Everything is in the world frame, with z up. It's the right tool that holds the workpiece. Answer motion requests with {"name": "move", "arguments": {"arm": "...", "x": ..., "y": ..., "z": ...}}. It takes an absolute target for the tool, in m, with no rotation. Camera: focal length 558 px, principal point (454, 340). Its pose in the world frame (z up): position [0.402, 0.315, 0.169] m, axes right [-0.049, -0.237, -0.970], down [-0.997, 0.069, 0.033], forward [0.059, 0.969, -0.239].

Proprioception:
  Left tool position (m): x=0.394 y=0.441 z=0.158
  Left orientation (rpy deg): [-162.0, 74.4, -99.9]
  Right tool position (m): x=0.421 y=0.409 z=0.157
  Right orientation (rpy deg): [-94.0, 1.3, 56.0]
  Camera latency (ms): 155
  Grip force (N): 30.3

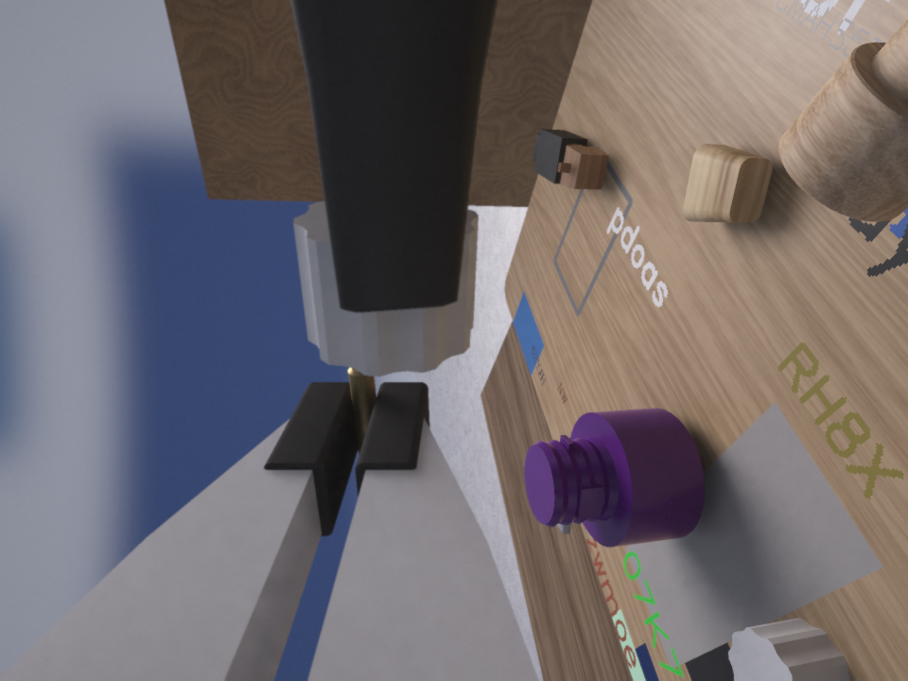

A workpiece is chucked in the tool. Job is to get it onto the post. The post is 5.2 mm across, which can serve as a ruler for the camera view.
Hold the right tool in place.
{"name": "move", "arguments": {"arm": "right", "x": 0.421, "y": 0.409, "z": 0.157}}
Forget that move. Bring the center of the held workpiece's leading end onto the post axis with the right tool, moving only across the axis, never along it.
{"name": "move", "arguments": {"arm": "right", "x": 0.425, "y": 0.416, "z": 0.163}}
